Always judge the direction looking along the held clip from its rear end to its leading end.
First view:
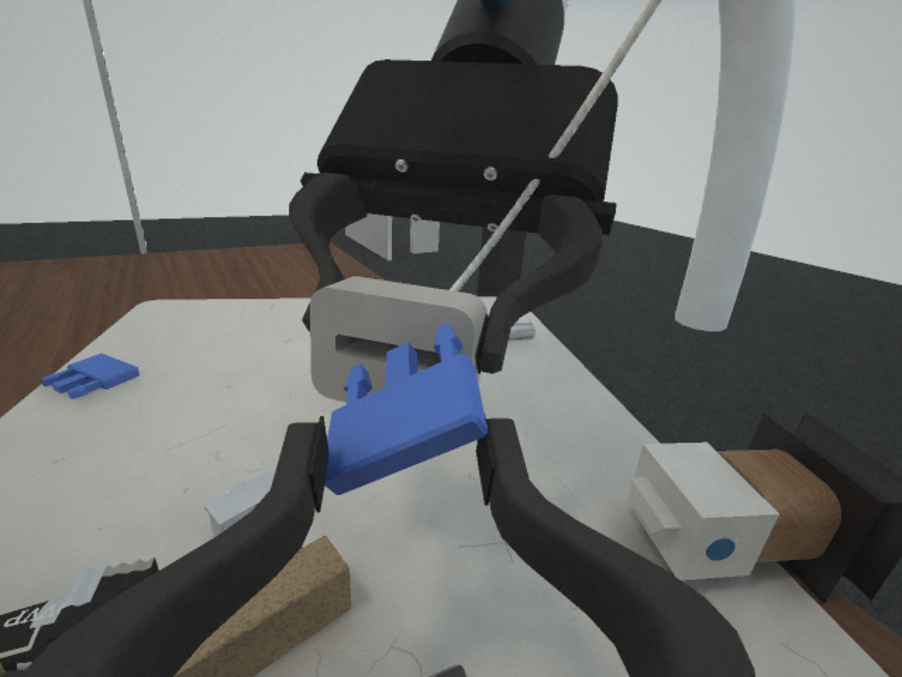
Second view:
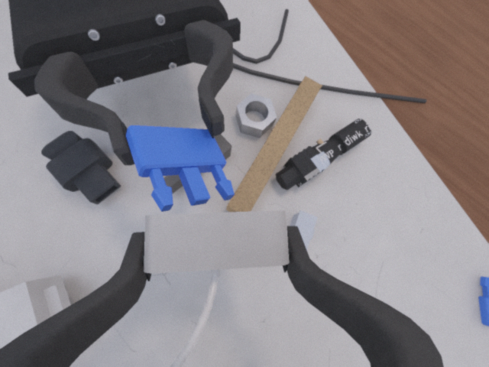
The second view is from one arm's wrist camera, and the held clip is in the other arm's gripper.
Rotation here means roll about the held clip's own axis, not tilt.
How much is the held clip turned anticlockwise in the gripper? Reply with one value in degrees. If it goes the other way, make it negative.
30

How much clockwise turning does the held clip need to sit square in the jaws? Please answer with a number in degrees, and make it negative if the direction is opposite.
30

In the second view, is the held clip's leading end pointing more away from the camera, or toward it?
toward
